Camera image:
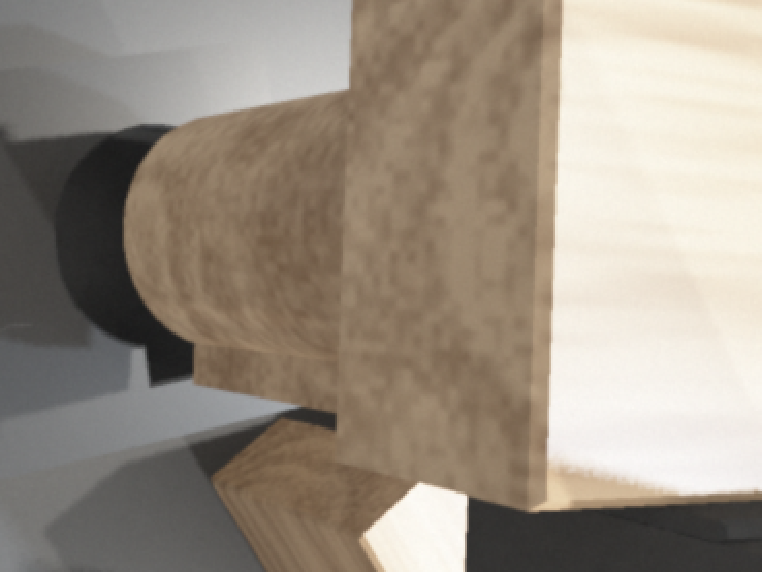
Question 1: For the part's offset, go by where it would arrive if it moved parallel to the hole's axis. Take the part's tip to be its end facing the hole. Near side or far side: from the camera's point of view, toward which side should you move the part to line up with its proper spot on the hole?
Near side

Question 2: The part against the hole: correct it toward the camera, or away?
toward the camera

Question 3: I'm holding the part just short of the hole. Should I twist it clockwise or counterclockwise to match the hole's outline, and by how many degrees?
Counterclockwise, 12 degrees.

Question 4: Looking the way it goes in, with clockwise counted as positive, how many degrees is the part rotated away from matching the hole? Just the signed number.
+12

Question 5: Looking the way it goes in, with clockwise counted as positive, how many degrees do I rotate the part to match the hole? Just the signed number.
-12

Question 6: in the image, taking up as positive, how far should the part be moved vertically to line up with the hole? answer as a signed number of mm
-0.7 mm

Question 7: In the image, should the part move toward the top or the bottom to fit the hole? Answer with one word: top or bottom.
bottom

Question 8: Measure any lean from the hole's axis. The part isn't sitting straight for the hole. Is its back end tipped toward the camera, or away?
Away

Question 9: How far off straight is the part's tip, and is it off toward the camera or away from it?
3°, toward the camera
